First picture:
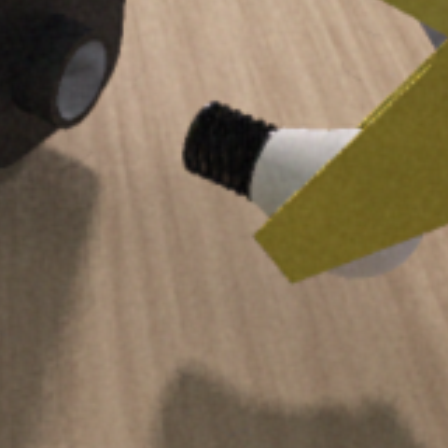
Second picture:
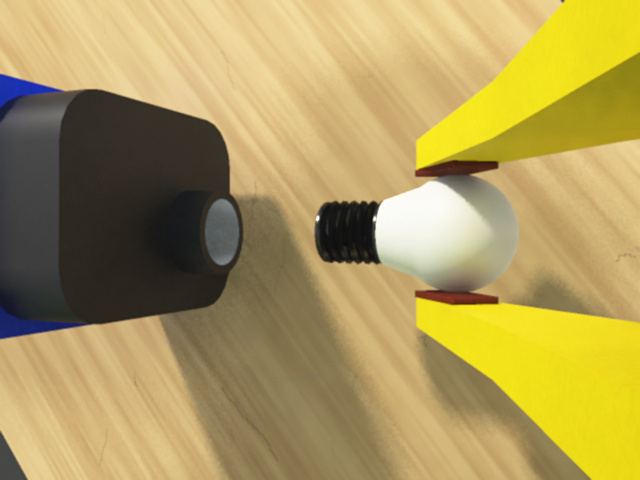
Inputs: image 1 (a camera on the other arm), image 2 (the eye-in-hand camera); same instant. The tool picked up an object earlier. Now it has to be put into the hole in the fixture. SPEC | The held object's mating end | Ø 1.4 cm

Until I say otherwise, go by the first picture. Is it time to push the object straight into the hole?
Yes. It's lined up and straight, so slide it straight in.
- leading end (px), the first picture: (201, 135)
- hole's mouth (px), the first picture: (82, 79)
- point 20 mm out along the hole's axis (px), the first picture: (172, 119)
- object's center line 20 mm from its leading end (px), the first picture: (302, 180)
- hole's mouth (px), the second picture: (222, 232)
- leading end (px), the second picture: (326, 232)
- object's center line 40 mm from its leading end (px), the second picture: (510, 233)
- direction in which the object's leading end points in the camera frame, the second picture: [-0.92, -0.01, 0.40]
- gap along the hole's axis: 26 mm
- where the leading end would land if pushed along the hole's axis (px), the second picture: (223, 232)
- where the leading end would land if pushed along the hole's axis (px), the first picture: (81, 82)

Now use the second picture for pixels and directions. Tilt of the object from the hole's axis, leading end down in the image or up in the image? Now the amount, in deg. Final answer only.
up, 1 degree
